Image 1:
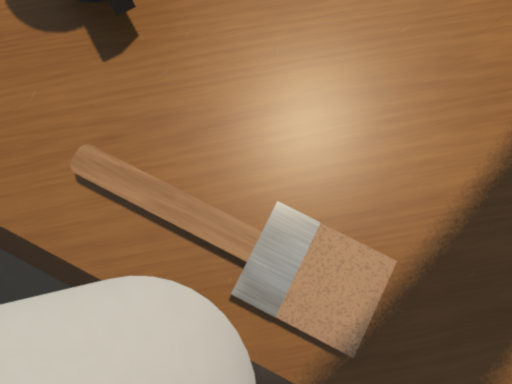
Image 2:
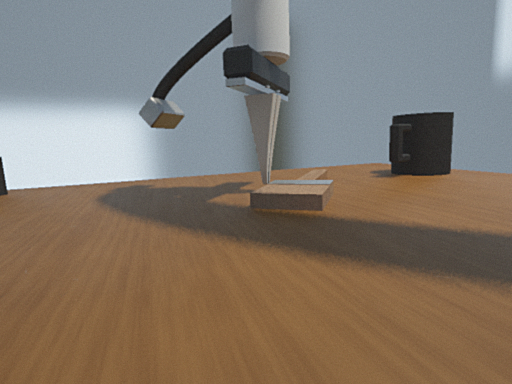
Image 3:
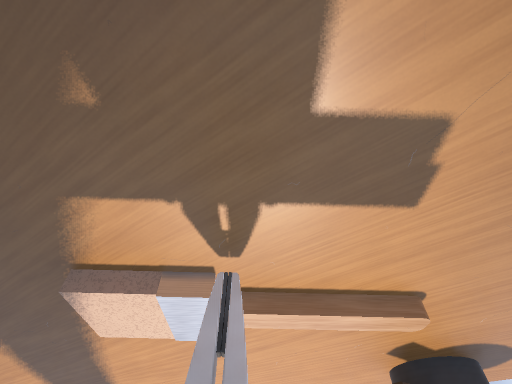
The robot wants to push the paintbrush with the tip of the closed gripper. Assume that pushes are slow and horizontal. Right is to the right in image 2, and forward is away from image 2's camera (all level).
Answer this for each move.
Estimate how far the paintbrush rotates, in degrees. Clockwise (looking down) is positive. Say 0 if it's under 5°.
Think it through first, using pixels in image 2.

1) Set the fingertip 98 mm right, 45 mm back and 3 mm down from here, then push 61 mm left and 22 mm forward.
Center of mass: (303, 187)
Path: (380, 189) to (306, 188)
The line of the push goes through the center of mass.
That leaves almost no lever to turn it.
Answer: 0
